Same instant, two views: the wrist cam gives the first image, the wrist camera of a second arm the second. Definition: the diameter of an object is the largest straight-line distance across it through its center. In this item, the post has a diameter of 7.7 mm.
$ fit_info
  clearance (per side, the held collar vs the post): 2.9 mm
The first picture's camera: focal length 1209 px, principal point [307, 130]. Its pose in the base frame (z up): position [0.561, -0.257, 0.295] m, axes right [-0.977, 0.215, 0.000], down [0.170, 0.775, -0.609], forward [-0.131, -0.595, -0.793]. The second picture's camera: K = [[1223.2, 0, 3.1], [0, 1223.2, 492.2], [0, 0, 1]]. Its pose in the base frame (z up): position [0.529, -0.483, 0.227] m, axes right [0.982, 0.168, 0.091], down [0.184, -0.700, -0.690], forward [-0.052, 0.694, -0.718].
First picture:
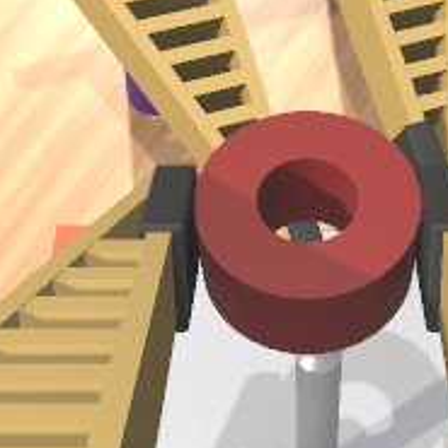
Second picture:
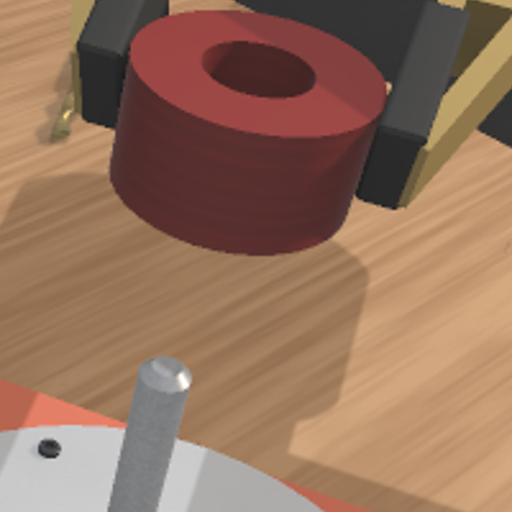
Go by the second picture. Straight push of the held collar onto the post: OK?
Yes. It's lined up and straight, so slide it straight on.
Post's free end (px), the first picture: [318, 347]
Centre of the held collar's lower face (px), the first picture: [307, 260]
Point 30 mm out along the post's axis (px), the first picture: [320, 249]
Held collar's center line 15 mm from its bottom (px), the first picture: [307, 202]
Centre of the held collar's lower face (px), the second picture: [227, 186]
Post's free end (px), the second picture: [167, 366]
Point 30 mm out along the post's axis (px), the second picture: [212, 181]
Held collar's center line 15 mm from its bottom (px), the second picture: [257, 74]
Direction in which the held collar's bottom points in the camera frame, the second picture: [-0.10, 0.69, 0.72]
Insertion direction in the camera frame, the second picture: [-0.09, 0.69, 0.72]
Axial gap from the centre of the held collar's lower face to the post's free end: 29.2 mm
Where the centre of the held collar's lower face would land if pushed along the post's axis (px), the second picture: [182, 364]
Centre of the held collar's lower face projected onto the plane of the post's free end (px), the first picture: [307, 354]
